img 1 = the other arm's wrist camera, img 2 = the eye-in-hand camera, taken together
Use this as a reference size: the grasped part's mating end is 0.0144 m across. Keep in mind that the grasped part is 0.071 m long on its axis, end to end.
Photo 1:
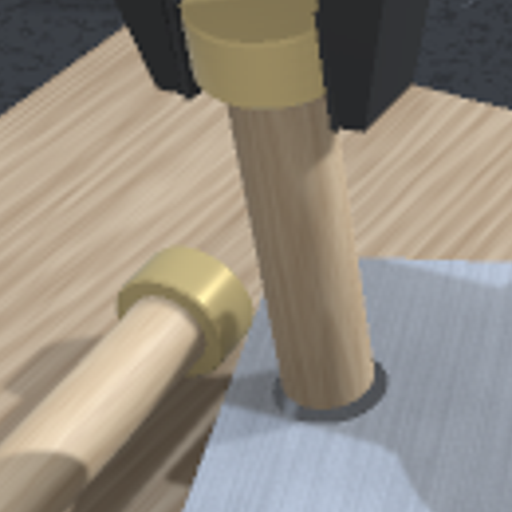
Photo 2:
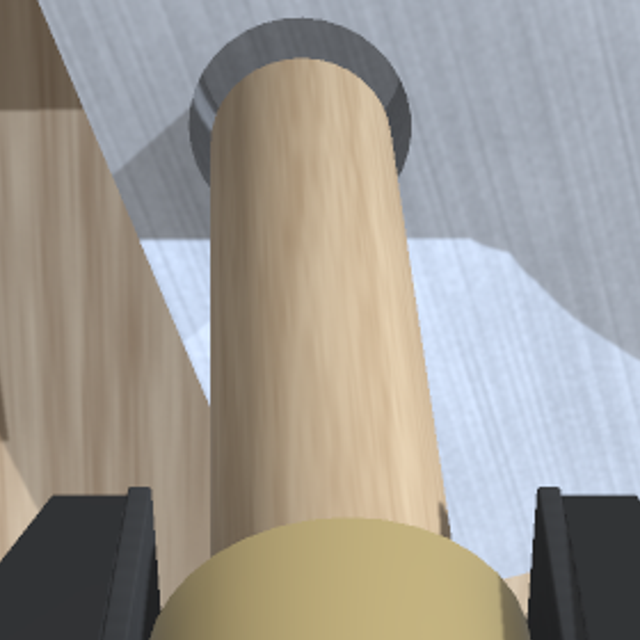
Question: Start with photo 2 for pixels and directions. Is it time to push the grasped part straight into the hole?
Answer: No. Tilt the grasped part's rear end 3 deg left and 4 deg toward the camera, pivoting on its tip. Then guide it straight in.
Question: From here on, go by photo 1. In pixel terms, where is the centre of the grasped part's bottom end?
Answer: (328,376)
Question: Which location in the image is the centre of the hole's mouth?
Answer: (330,386)
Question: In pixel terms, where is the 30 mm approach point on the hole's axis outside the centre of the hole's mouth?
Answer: (306,233)
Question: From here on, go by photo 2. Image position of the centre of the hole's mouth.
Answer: (300,129)
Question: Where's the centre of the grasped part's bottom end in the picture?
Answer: (301,145)
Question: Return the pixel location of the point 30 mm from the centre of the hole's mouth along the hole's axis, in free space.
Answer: (296,304)
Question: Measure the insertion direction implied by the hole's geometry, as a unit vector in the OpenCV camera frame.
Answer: [-0.01, -0.63, 0.77]
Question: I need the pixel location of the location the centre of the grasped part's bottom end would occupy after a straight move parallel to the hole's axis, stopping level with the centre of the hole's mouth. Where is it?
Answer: (301,133)
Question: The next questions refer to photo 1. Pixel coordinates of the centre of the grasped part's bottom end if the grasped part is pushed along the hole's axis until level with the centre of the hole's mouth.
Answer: (330,387)
